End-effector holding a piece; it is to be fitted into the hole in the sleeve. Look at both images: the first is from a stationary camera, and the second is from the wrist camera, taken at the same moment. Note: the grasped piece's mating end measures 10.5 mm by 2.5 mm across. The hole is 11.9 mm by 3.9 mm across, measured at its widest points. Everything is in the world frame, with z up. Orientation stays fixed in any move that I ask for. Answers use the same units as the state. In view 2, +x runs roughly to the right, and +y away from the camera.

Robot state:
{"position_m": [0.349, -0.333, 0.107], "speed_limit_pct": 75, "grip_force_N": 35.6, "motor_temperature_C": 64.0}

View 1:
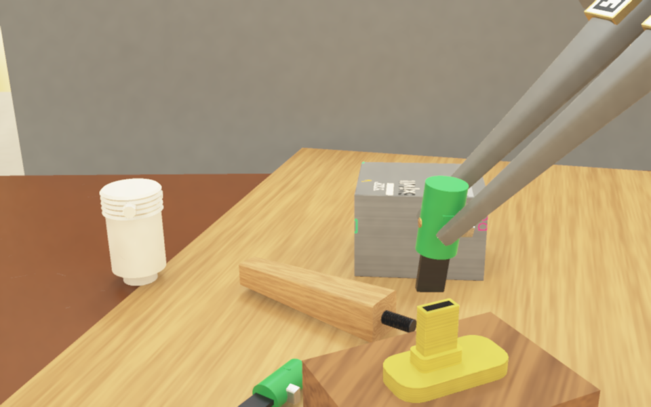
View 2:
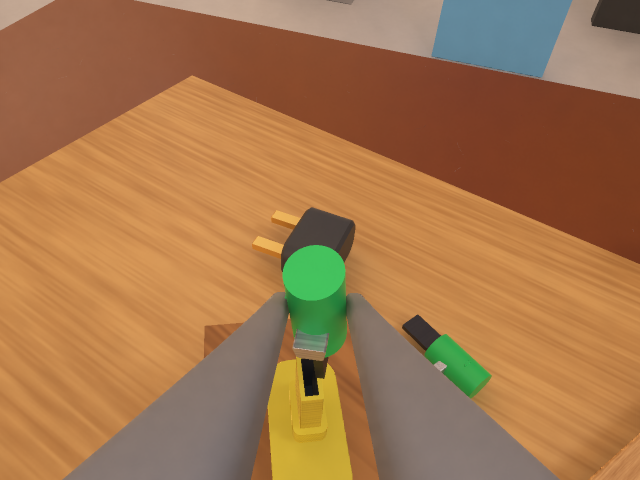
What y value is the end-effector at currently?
-0.333

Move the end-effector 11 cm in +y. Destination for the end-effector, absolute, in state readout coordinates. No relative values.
[0.349, -0.223, 0.107]
